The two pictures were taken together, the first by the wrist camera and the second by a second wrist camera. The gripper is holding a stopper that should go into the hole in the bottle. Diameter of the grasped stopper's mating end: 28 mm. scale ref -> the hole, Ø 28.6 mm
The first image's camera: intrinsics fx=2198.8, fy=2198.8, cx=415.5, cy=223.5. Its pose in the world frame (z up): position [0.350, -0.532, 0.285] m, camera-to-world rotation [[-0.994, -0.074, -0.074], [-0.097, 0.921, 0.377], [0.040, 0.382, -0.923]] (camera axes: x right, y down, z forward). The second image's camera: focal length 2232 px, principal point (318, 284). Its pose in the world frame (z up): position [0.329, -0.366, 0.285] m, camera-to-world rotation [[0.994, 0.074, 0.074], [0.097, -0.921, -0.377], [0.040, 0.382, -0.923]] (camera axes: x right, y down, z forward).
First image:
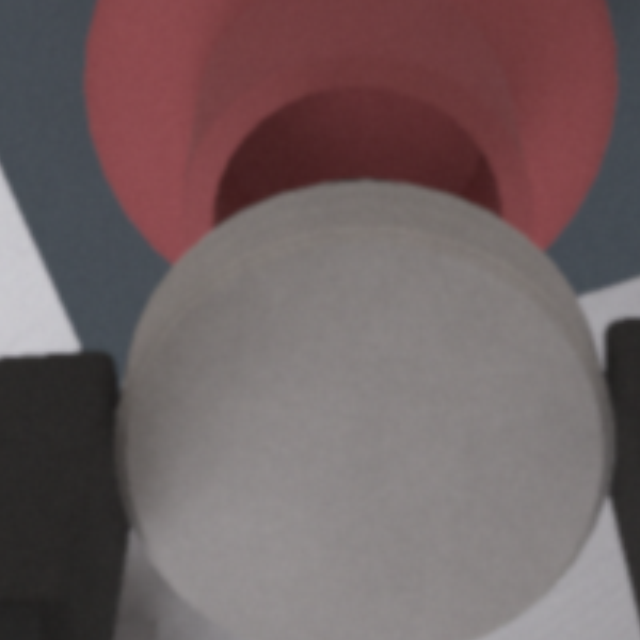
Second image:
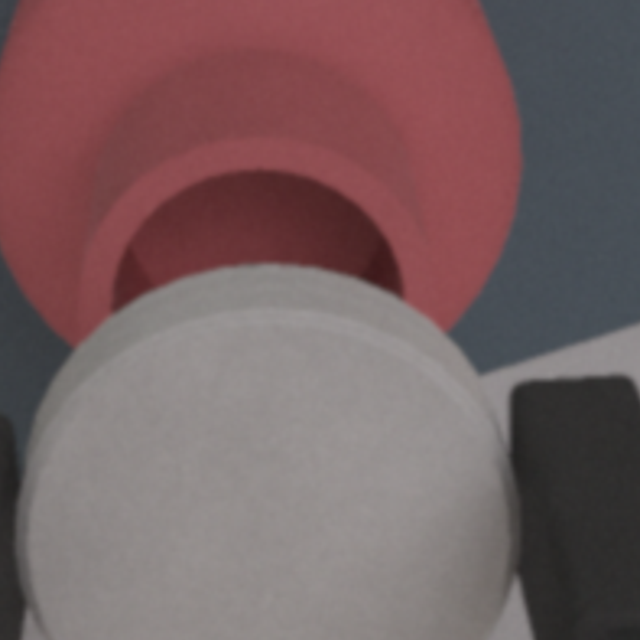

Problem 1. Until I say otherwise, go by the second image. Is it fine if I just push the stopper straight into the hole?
Yes. It's lined up and straight, so slide it straight in.
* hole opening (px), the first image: (357, 224)
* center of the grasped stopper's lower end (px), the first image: (361, 303)
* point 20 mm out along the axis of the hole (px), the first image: (361, 309)
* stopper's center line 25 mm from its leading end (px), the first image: (365, 437)
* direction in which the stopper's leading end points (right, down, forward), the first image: [-0.03, -0.39, 0.92]
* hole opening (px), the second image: (258, 308)
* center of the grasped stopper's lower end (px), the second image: (261, 391)
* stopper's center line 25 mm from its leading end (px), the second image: (268, 524)
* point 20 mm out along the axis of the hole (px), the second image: (262, 397)
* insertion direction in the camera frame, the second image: [-0.04, -0.38, 0.92]
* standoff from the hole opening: 18.8 mm
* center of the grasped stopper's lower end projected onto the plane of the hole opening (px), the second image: (258, 308)
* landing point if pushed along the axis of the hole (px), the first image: (358, 224)
